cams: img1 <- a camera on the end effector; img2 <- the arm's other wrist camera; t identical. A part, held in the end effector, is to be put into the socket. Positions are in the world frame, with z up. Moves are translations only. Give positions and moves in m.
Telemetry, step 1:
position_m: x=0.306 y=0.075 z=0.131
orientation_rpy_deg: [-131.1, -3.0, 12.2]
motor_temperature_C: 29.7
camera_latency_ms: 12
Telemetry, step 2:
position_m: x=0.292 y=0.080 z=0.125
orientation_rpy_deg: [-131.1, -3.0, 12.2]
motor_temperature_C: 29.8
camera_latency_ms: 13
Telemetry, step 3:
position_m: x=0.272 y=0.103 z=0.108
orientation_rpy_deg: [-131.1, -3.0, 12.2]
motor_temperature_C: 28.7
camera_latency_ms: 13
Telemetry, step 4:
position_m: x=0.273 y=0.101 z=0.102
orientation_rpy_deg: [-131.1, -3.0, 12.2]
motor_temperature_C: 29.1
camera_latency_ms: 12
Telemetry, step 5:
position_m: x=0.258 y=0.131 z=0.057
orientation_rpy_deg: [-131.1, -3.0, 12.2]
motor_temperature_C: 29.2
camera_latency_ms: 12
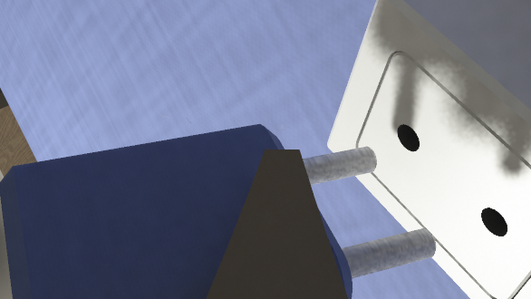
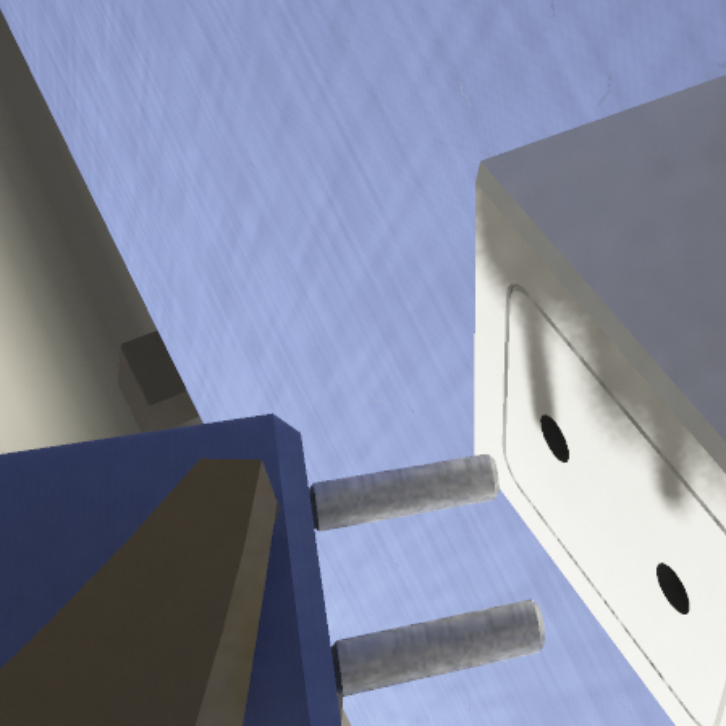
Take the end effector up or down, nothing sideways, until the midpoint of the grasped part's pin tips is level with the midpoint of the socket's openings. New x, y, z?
x=0.258 y=0.131 z=0.049
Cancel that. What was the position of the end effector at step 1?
x=0.306 y=0.075 z=0.131
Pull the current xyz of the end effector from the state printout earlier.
x=0.258 y=0.131 z=0.057
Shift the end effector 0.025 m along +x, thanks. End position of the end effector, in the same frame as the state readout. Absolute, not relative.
x=0.283 y=0.131 z=0.057
